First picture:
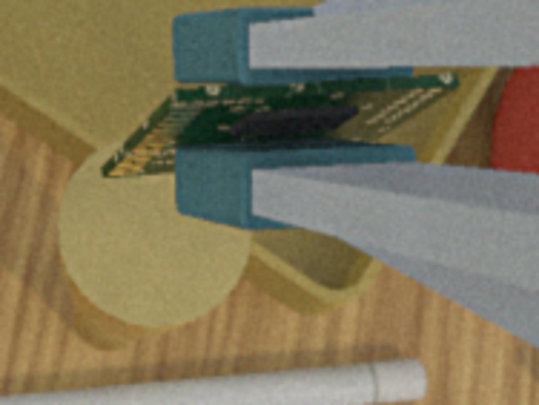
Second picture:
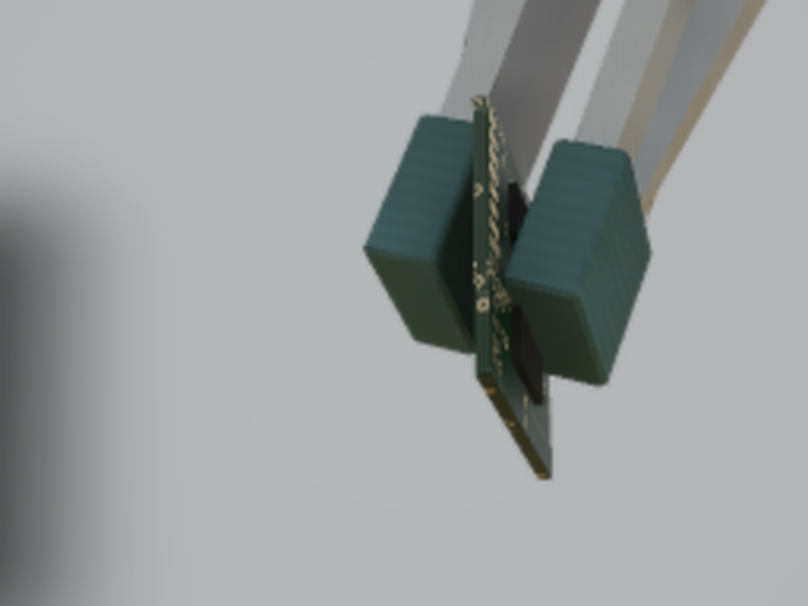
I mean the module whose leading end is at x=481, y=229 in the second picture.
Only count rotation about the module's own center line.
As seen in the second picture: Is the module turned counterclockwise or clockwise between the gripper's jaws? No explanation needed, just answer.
counterclockwise
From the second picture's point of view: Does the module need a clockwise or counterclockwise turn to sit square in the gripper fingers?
clockwise
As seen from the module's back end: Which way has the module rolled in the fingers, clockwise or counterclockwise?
clockwise
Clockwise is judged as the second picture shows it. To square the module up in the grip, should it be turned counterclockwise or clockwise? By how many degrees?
clockwise, 19.7 degrees
